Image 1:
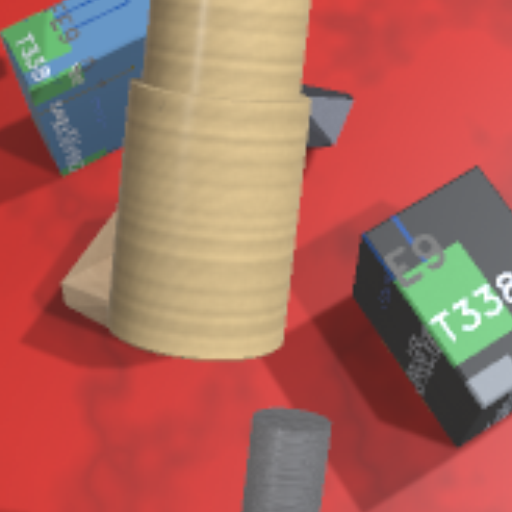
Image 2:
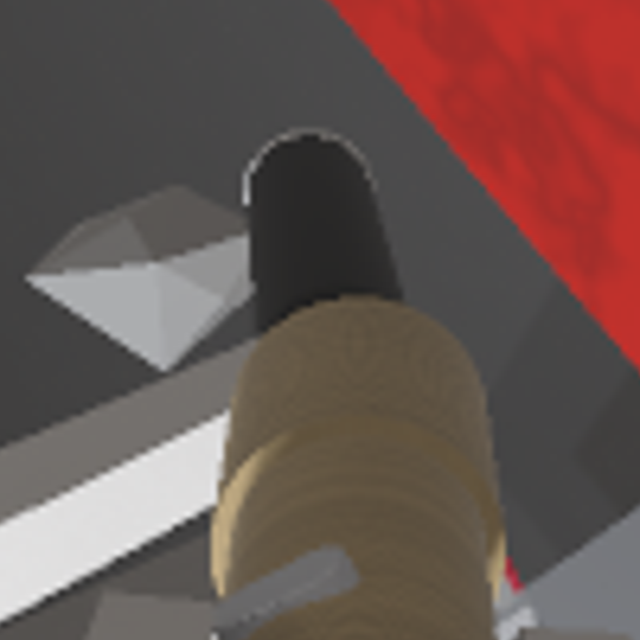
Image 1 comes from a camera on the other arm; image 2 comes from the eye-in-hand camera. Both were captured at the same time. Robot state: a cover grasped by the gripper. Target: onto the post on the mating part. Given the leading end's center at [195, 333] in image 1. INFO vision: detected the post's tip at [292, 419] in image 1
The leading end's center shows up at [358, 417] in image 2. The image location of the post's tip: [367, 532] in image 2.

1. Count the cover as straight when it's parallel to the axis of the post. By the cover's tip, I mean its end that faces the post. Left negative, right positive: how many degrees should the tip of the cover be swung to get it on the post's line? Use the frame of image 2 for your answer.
-4°
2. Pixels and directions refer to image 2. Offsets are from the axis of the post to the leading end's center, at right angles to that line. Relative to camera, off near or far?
Near
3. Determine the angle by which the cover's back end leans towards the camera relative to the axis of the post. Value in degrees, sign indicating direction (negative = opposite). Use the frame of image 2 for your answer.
-1
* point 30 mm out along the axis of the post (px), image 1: [328, 113]
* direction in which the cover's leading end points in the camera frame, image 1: [-0.11, 0.99, 0.08]
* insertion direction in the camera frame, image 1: [-0.11, 0.99, 0.01]
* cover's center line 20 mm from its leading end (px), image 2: [358, 525]
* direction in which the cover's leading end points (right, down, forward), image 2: [0.03, -0.05, 1.00]
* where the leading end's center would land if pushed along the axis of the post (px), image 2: [353, 388]
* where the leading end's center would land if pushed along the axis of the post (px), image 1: [188, 396]
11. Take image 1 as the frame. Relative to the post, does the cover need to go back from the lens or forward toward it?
Forward toward the lens, 4.1 mm.
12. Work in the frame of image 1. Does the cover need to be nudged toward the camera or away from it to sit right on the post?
Toward it
